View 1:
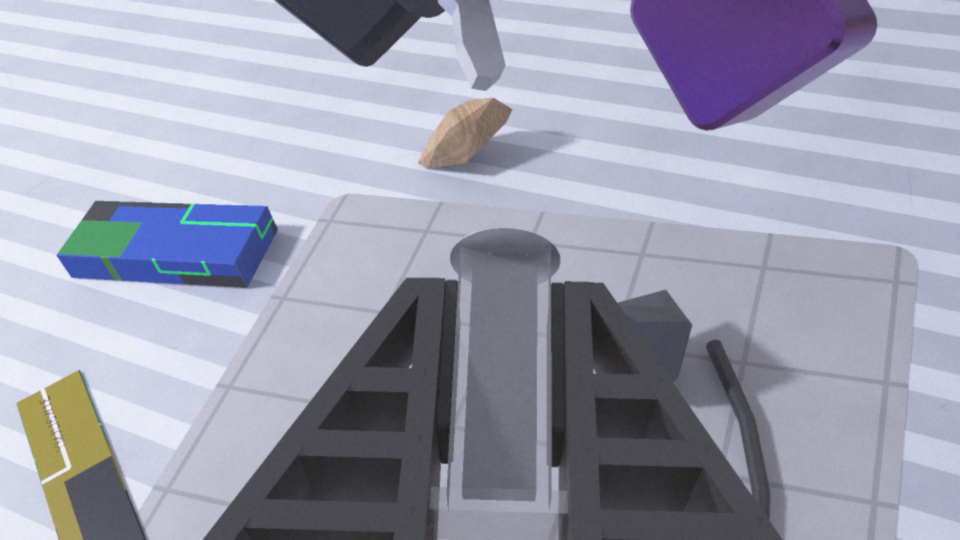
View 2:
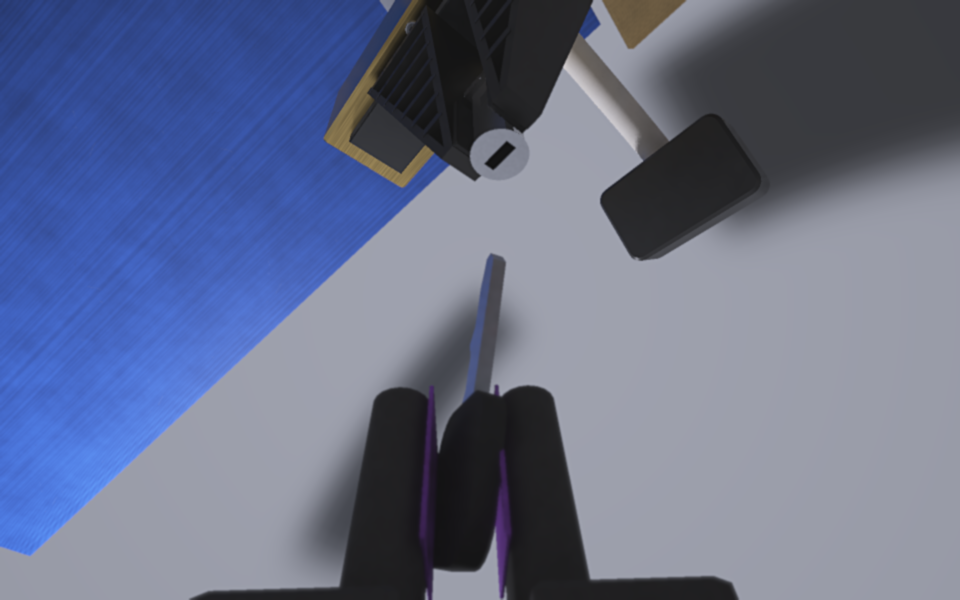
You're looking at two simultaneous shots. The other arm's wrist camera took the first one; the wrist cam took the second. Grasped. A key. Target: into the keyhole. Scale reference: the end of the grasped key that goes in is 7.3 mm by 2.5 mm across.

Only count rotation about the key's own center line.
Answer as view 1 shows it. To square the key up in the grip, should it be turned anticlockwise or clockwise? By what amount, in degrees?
17 deg clockwise
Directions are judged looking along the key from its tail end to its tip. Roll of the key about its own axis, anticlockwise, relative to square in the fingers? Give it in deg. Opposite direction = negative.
-17
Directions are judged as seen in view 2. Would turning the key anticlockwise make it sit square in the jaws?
yes
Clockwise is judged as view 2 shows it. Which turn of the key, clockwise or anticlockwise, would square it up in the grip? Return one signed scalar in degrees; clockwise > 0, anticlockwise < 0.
-17
